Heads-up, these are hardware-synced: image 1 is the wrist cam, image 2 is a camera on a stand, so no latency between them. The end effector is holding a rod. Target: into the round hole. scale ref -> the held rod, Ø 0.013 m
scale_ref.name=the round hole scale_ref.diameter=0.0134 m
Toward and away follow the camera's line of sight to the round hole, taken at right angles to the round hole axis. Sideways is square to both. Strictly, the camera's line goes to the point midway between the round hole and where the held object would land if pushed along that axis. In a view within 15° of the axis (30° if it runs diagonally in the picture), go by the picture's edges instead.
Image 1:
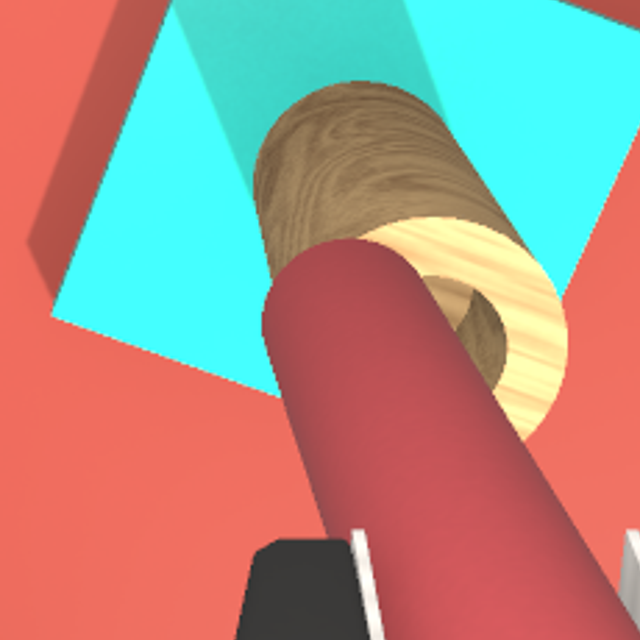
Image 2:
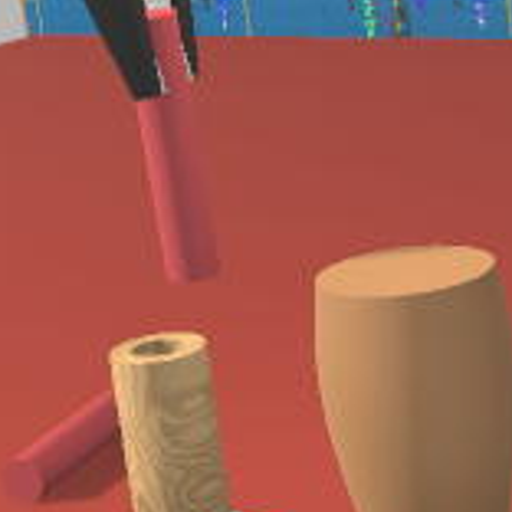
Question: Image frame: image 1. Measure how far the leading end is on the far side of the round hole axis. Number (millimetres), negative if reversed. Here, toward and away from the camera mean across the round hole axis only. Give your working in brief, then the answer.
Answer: Image 1: leading end at (346, 320), round hole at (428, 351)
Image 2: leading end at (194, 274), round hole at (157, 347)
Let g be the gap along the axis, d the offset away from image 1's camera, and s the offset to the right in image 1
s ≈ -5.3 mm
In image 1 it looks -4.4 mm out along the axis: 0.37 g + 0.93 d + 0.04 s = -4.4
In image 2 it looks 16.2 mm out along the axis: 0.96 g + 0.04 d - 0.28 s = 16.2
Solving: g = 15.8 mm, d = -10.8 mm
Final answer: -10.8
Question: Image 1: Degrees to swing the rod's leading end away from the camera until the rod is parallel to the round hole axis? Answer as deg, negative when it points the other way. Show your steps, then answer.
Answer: If it were straight, the rod would be seen about 20° from end-on
It's seen about 21° from end-on
Its tail end leans 21 - 20 = 1° further from the camera, so its leading end points nearer to the camera
Final answer: 1
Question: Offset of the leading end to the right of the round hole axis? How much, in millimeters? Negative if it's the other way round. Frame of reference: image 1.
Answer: -5.3
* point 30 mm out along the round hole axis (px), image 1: (490, 498)
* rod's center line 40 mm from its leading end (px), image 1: (456, 556)
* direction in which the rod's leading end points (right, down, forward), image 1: [-0.05, -0.25, 0.97]
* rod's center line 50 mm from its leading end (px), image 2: (159, 74)
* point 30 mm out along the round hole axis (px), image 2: (139, 228)
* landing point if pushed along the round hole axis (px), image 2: (203, 336)
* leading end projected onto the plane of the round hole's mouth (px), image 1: (327, 258)
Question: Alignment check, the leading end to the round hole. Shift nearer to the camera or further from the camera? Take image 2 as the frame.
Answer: nearer
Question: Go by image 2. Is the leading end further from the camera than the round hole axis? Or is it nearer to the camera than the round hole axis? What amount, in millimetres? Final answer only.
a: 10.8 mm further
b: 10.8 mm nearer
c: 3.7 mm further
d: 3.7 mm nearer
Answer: c
